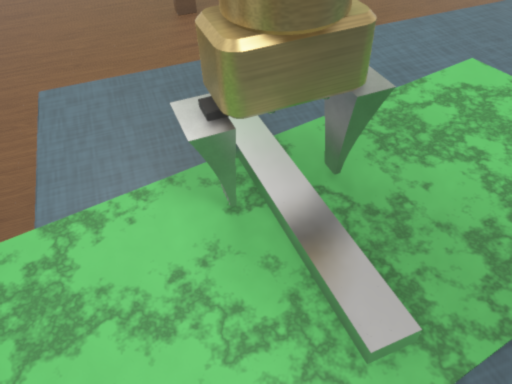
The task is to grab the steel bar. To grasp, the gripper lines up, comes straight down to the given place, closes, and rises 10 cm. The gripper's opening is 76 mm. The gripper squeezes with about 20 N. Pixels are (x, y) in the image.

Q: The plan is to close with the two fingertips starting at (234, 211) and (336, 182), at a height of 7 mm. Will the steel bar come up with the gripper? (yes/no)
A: yes
